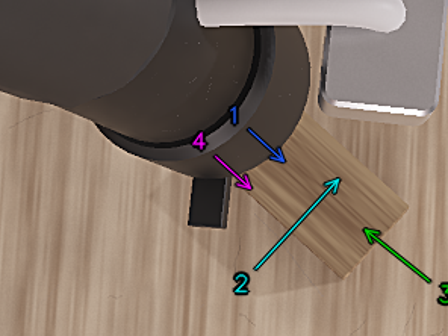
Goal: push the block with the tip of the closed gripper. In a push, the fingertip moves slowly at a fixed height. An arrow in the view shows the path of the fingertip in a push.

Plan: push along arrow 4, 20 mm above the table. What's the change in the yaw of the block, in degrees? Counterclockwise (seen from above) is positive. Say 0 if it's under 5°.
10
